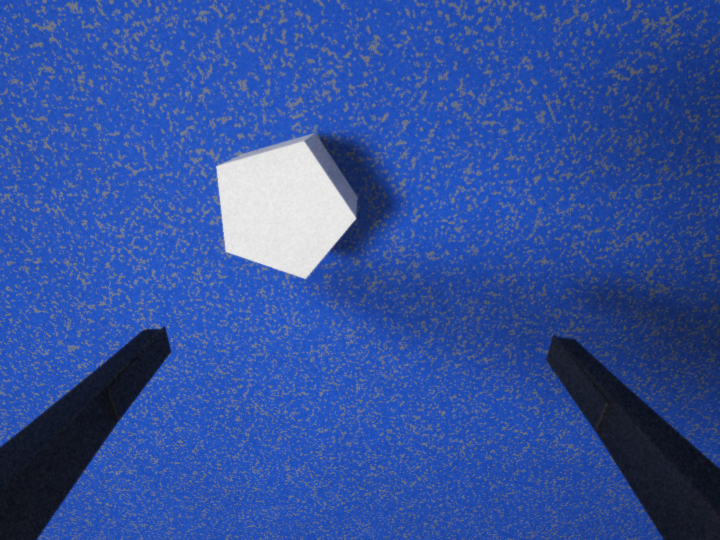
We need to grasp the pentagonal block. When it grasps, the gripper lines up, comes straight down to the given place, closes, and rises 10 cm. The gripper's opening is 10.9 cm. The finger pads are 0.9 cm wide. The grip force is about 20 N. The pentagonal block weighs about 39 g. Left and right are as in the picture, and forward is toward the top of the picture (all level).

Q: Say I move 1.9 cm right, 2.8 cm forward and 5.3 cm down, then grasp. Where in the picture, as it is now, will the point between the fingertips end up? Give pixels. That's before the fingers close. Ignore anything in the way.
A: (409, 200)

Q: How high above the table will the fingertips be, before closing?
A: 0.9 cm

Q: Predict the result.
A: A finger hits the pentagonal block on the way in.

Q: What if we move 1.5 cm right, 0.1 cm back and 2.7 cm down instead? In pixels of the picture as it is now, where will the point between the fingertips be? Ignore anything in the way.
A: (402, 299)
